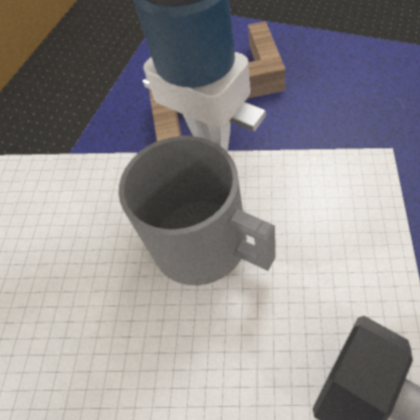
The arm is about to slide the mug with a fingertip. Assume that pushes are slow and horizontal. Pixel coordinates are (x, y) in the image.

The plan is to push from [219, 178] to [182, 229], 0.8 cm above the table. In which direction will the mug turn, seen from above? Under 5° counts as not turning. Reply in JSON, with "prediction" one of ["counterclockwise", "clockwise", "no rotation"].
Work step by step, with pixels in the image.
In the image, it goes mostly down.
The center of mass is at [199, 221]. Projected to the push's height, it's at [204, 239].
The push's line passes left of the center of mass.
Pushing down, left of the center of mass, turns it counterclockwise.
Answer: {"prediction": "counterclockwise"}
